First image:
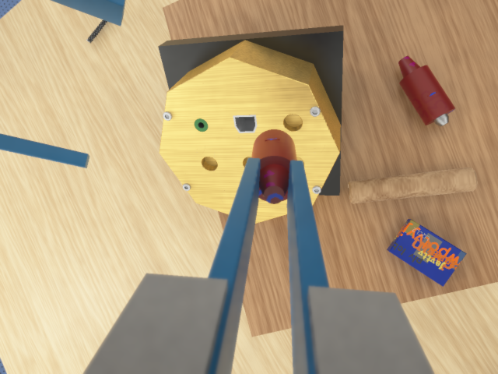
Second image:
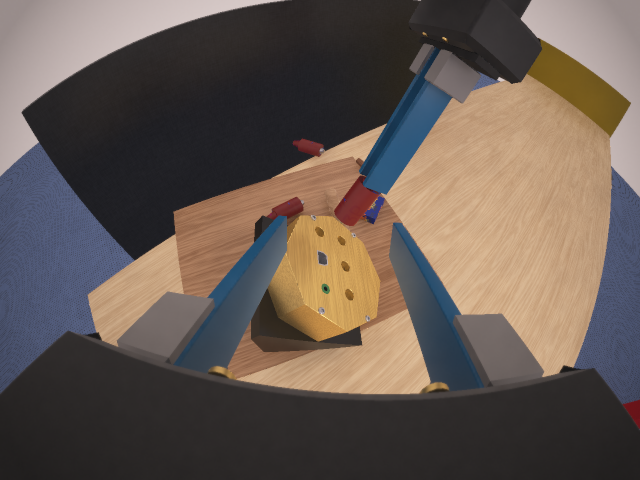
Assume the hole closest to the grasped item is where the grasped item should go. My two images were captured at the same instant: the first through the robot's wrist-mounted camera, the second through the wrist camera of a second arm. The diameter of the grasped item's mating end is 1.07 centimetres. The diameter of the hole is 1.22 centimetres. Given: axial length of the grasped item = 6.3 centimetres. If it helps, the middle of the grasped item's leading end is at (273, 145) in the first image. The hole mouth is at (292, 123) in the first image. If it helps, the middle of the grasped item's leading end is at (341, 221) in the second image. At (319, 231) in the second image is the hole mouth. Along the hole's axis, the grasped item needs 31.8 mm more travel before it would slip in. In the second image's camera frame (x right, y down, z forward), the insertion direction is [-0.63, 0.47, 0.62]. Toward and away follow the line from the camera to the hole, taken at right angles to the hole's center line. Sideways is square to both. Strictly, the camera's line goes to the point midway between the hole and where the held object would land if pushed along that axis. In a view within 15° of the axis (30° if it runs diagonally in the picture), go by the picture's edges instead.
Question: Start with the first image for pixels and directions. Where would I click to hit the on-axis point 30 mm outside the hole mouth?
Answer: (287, 145)
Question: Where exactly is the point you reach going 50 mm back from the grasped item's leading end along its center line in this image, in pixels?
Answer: (274, 181)
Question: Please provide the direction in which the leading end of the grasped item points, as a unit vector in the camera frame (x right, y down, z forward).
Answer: [0.06, -0.44, 0.90]
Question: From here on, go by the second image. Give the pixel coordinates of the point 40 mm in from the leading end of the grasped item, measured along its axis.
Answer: (365, 191)
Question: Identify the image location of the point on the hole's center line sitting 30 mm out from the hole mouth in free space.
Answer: (339, 216)
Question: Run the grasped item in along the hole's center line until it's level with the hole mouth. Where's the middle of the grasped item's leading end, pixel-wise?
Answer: (319, 237)
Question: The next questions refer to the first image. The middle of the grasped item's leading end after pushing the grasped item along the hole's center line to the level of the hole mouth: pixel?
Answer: (281, 122)
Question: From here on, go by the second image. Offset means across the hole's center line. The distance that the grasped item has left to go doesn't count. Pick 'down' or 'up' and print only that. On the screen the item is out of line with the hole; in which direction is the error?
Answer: down
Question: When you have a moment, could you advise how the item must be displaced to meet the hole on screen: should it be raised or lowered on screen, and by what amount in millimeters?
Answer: Raised, 4.8 mm
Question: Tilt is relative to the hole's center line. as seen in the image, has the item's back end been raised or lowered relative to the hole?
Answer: it's been raised.
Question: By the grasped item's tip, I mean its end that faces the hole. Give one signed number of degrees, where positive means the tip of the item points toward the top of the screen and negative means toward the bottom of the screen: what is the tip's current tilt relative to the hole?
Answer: -12.9
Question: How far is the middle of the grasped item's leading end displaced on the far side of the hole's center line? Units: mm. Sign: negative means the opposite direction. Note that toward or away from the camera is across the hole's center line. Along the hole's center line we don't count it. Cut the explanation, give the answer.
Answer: -5.9
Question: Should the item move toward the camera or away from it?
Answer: away
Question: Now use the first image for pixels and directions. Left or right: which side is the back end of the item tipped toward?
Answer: Right
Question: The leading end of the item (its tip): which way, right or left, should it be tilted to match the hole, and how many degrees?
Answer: Right, 6.3°
